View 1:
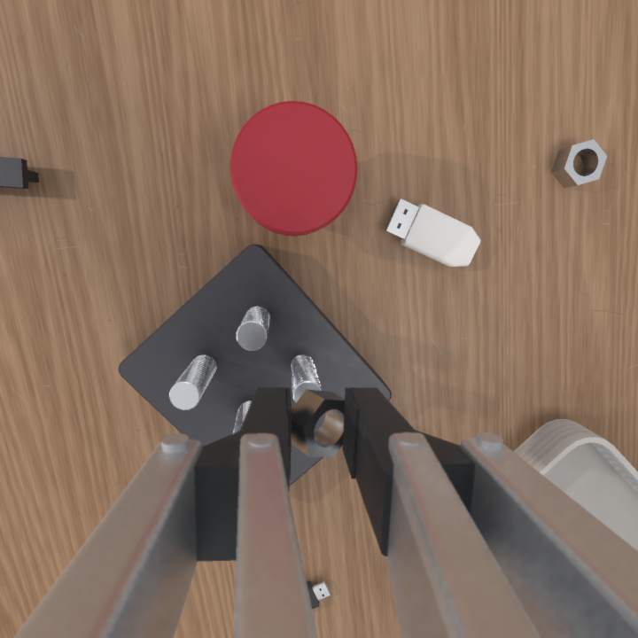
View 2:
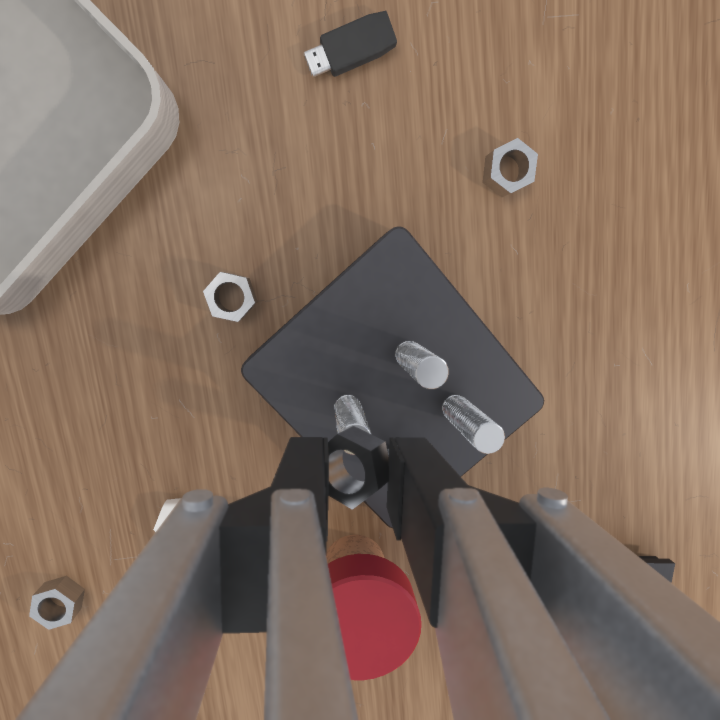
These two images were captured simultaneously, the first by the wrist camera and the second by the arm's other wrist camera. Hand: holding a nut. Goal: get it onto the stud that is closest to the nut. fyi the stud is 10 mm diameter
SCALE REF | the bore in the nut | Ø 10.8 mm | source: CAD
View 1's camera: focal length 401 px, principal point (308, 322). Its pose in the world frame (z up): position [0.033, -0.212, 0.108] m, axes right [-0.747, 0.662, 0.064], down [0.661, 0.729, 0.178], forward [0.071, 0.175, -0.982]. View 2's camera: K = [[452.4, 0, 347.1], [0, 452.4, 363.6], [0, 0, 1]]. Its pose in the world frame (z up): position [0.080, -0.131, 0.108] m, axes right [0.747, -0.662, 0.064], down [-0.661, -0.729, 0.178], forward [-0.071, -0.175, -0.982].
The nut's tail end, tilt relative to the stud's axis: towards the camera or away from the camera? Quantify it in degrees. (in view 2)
11° towards
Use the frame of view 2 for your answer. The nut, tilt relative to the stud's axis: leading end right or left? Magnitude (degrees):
31° right
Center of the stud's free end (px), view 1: (307, 395)
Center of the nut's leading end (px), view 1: (311, 416)
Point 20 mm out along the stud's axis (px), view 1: (312, 420)
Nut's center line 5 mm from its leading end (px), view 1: (321, 423)
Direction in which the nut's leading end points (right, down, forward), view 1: [-0.59, -0.18, 0.79]
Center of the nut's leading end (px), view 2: (361, 460)
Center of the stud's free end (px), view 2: (355, 439)
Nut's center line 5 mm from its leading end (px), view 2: (351, 467)
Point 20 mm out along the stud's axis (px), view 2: (362, 467)
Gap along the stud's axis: 16.6 mm
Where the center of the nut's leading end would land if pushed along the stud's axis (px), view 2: (355, 438)
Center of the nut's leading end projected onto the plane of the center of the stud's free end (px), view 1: (307, 396)
